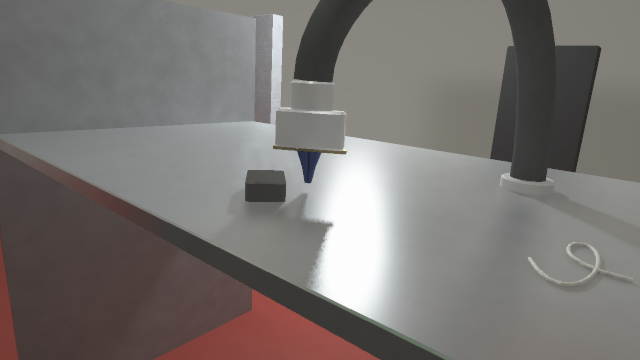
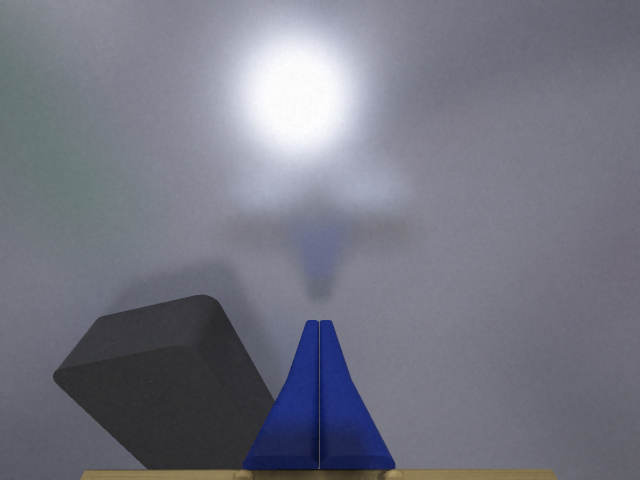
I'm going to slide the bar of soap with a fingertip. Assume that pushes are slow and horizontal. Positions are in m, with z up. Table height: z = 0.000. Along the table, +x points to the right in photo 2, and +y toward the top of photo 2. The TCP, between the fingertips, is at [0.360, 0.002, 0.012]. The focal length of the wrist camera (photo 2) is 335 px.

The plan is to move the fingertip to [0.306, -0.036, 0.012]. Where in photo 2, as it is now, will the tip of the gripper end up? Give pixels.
[198, 393]

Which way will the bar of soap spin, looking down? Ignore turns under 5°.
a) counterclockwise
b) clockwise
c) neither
c
